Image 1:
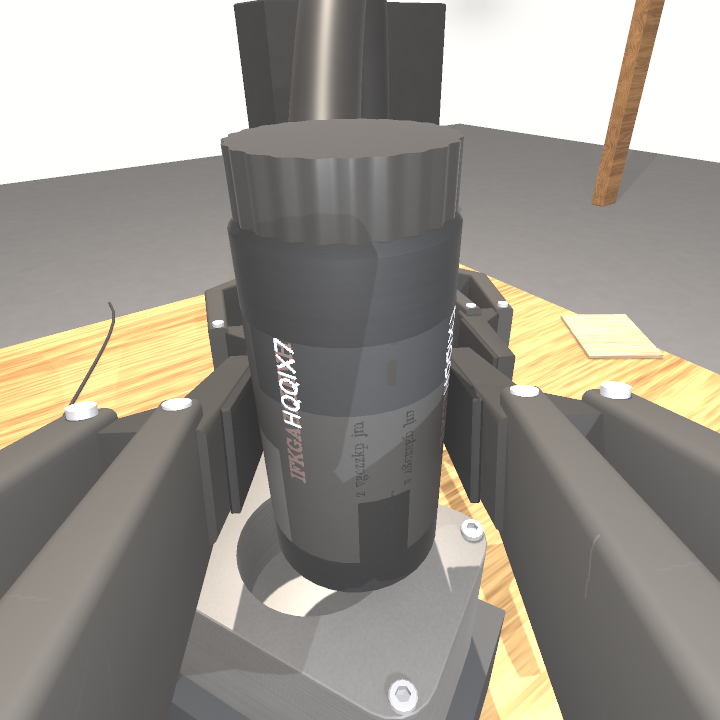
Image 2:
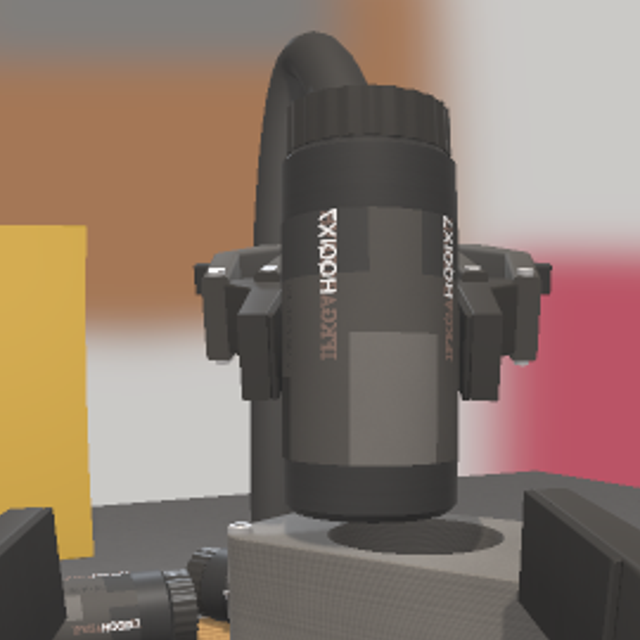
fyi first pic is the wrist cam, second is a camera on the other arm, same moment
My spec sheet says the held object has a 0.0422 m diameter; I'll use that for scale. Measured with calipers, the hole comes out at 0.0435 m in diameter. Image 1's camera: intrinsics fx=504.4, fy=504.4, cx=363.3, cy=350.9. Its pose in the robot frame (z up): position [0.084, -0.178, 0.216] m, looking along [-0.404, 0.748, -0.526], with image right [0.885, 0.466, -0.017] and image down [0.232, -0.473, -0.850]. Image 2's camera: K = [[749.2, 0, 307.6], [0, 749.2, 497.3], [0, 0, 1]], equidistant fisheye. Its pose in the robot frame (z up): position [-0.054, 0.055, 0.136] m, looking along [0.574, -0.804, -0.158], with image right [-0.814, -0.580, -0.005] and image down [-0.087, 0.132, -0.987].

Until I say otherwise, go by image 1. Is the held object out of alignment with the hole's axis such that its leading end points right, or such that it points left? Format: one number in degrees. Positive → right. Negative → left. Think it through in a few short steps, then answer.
Leading end at [356, 523]
50 mm back along its center line: [351, 369]
If it were straight, that would be at [351, 369]
The difference has a component of 0.0 px left
At about 4.6 px/mm, that's 0.0 / 4.6 = 0.0 mm
Its back end leans asin(0.0 / 50) = 0° that way
Answer: 0
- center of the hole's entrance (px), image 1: [316, 540]
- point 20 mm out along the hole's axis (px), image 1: [311, 488]
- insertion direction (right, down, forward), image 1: [0.02, 0.85, 0.53]
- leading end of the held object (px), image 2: [370, 508]
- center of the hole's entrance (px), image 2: [415, 534]
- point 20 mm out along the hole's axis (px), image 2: [417, 452]
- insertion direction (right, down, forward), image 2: [0.01, 0.99, 0.16]
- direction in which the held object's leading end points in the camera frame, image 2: [0.01, 0.99, 0.16]
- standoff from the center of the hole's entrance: 6.3 mm
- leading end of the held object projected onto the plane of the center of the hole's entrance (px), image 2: [369, 533]
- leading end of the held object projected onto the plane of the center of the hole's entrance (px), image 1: [357, 539]

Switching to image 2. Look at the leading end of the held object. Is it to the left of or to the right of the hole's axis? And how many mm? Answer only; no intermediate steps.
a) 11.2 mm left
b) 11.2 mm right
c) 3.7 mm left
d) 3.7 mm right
a

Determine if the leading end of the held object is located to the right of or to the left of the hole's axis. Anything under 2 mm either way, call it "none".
left
